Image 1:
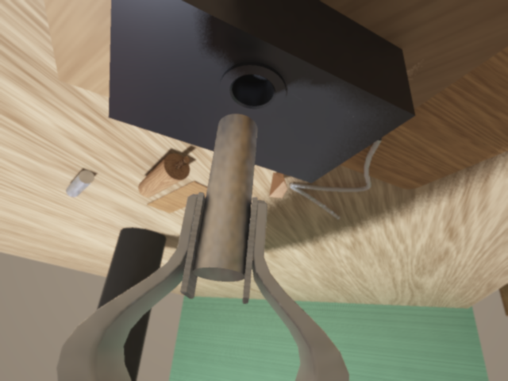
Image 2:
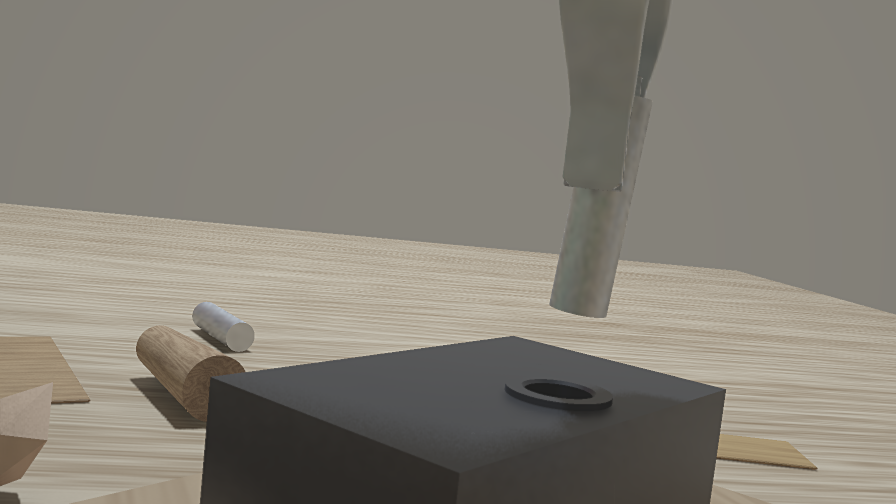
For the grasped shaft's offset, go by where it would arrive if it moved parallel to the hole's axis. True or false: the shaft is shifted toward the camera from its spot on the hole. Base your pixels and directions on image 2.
False
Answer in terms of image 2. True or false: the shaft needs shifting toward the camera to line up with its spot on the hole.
True
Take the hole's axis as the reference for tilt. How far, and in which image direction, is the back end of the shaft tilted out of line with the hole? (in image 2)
5° to the right
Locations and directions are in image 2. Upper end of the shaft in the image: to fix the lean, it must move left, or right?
left
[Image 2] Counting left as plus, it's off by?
-2.3 mm
